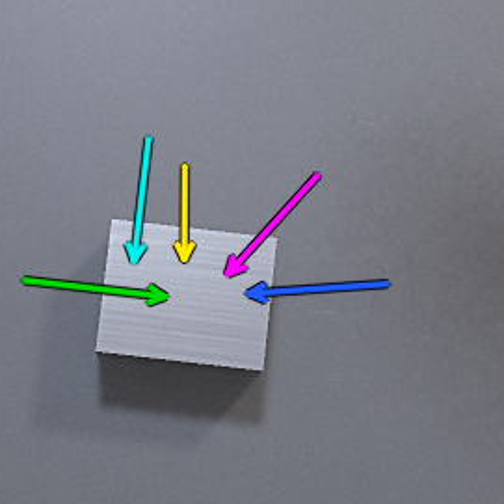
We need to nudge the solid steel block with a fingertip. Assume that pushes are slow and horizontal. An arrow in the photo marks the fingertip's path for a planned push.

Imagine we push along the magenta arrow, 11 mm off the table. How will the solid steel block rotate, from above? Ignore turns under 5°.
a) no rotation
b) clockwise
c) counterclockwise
b
